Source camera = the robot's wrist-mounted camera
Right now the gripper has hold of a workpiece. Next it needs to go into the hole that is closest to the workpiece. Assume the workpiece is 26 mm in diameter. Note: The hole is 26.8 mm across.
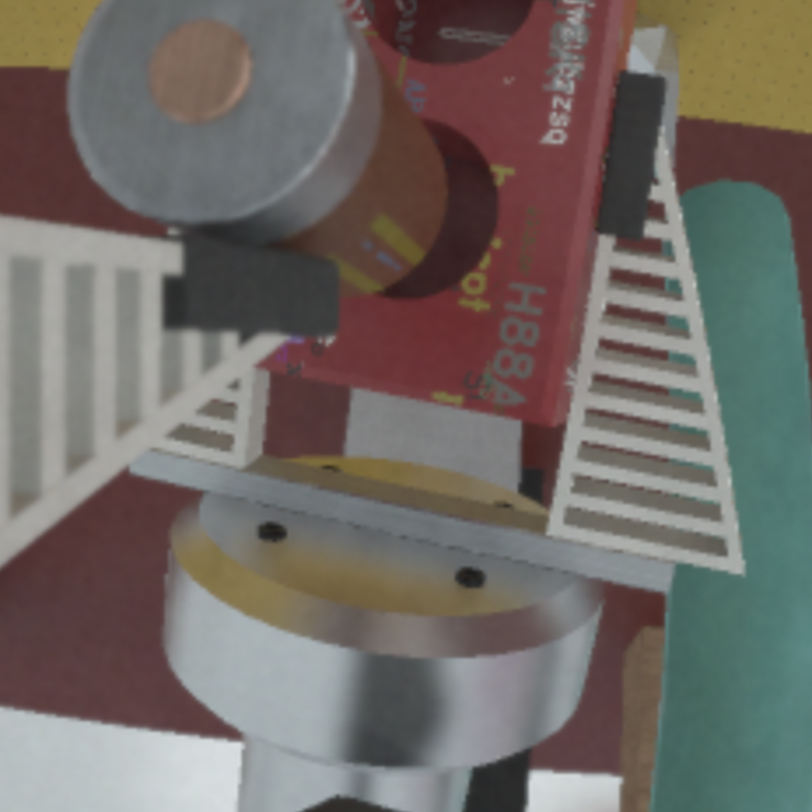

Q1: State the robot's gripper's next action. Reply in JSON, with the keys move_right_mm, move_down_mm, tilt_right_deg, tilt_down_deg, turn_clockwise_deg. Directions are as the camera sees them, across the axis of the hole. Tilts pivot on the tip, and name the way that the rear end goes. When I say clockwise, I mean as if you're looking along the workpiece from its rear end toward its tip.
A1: {"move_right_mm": 3.3, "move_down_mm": -2.1, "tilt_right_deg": 0, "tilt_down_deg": 2, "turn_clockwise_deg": 0}
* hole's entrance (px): [406, 207]
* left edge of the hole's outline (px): [316, 210]
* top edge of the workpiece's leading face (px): [345, 95]
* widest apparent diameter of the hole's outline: 185 px
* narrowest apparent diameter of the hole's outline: 178 px
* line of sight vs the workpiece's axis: 18°
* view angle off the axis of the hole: 14°
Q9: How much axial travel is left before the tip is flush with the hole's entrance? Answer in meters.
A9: Can't tell exactly from nearly end-on: roughly 0.0090 to 0.0270 m. A look from the side would settle it.
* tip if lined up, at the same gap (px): [370, 177]
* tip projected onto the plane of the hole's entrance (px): [384, 222]
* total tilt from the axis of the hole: 2°
